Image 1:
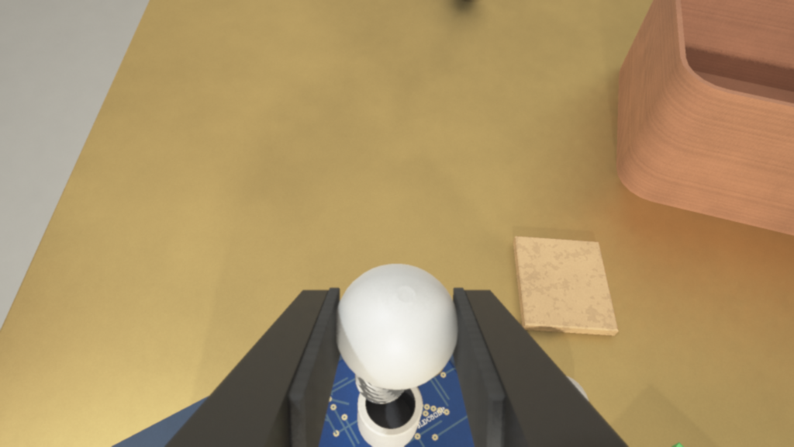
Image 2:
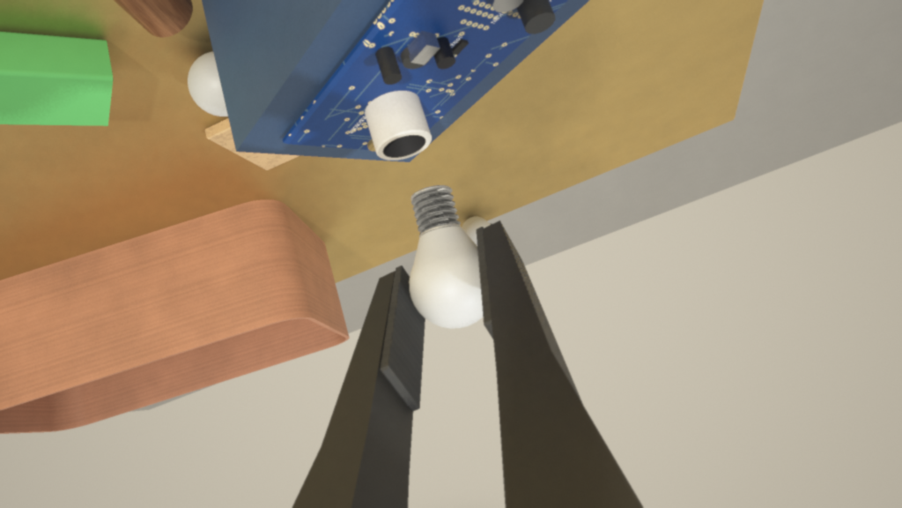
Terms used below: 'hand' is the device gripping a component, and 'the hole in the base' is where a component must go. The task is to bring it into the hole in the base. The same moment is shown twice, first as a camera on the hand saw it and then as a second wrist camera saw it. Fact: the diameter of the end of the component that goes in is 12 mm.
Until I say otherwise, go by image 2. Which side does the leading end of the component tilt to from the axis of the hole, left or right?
Right
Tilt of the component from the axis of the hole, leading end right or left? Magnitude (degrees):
Right, 4 deg
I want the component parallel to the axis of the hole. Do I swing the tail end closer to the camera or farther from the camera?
Closer
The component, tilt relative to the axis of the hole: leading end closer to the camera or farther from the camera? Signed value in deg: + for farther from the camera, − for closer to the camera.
-3
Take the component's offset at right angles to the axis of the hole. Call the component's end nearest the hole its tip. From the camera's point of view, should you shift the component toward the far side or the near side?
The far side
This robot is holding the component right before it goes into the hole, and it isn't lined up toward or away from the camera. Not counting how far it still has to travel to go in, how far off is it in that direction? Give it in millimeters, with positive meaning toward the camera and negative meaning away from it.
+1 mm
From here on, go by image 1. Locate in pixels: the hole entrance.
(390, 403)
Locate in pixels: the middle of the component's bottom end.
(380, 378)
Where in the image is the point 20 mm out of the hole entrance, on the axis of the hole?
(395, 373)
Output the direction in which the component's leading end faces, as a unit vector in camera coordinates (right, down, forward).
[-0.14, 0.62, 0.78]
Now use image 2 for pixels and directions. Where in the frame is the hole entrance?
(404, 146)
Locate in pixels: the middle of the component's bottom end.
(430, 192)
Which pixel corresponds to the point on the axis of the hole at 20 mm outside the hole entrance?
(424, 210)
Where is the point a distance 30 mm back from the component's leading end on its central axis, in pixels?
(456, 297)
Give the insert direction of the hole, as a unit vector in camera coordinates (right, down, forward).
[-0.29, -0.92, 0.27]
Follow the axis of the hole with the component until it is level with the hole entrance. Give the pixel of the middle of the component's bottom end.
(414, 142)
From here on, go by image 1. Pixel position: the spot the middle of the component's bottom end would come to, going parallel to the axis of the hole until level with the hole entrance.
(377, 402)
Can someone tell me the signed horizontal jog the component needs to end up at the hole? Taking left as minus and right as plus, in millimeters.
+3 mm
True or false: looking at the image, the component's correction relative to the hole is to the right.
True
